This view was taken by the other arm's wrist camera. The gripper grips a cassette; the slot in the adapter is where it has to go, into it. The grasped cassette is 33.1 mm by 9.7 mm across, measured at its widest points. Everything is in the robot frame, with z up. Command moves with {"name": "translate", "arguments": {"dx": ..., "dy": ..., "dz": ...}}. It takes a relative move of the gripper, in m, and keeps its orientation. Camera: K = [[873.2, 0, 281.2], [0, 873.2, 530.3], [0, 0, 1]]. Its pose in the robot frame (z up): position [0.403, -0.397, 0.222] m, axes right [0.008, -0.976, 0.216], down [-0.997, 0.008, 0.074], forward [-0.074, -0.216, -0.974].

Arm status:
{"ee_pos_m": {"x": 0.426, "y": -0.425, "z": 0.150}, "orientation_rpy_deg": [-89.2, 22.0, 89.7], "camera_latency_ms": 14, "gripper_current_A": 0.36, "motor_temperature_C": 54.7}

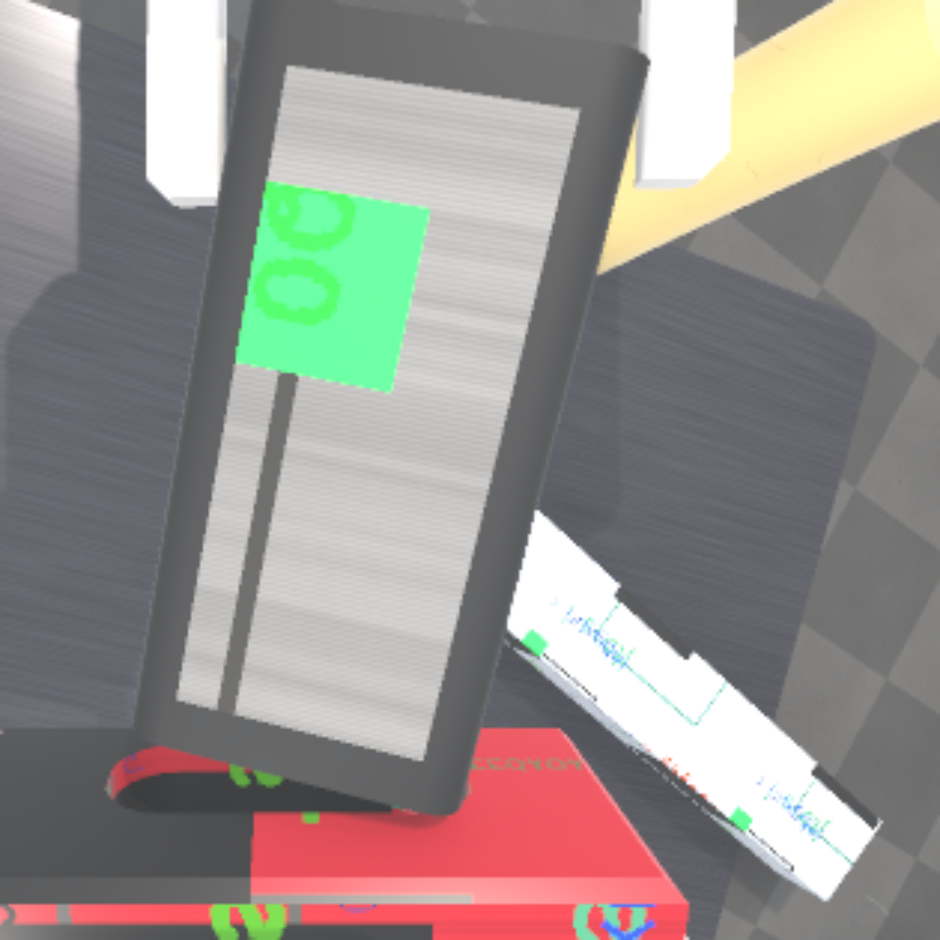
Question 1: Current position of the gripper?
{"x": 0.426, "y": -0.425, "z": 0.150}
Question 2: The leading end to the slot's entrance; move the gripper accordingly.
{"name": "translate", "arguments": {"dx": -0.005, "dy": -0.001, "dz": -0.007}}
